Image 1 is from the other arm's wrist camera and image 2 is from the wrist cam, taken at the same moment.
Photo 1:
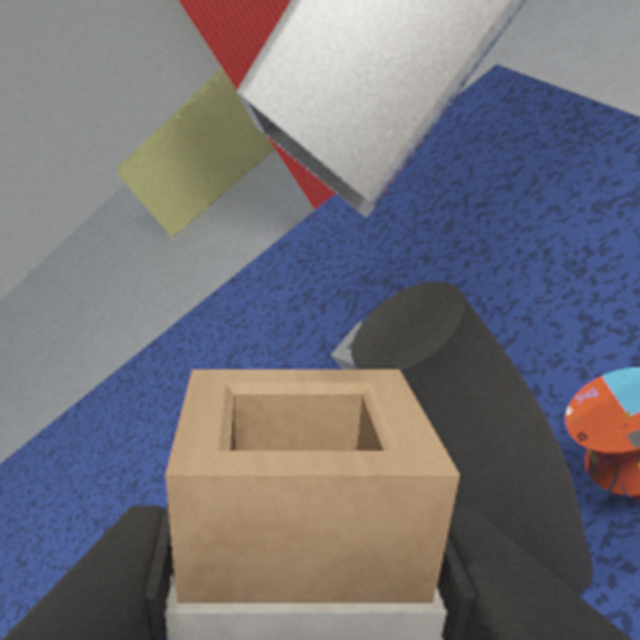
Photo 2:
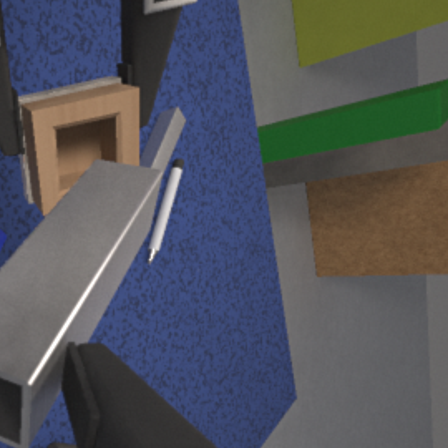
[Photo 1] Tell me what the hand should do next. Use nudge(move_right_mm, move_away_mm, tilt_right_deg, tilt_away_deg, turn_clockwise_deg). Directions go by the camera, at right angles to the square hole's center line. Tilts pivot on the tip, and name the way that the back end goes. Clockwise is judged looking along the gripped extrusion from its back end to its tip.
nudge(0.5, -5.7, -35, -9, -11)
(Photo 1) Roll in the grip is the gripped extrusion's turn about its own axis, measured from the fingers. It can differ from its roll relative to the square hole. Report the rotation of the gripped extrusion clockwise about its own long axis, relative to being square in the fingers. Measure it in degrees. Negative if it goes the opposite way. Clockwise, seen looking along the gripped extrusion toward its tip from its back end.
-3
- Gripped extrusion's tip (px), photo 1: [309, 162]
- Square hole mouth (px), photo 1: [302, 413]
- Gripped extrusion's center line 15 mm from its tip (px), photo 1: [387, 46]
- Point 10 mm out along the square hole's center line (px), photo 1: [305, 347]
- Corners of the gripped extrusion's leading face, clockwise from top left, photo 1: [234, 88], [375, 205], [366, 218], [256, 127]
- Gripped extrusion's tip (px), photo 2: [121, 196]
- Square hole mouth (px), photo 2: [88, 155]
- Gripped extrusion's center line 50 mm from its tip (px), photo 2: [58, 288]
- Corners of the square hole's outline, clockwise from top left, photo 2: [56, 130], [117, 116], [119, 178], [61, 191]
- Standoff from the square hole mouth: 32 mm
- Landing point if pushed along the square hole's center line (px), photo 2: [89, 171]
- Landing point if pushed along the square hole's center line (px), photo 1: [299, 398]
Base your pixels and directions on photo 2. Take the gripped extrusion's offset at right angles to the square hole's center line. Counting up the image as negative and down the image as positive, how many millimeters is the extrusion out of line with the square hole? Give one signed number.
+6 mm
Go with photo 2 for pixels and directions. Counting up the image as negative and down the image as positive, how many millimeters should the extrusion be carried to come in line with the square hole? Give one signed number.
-6 mm
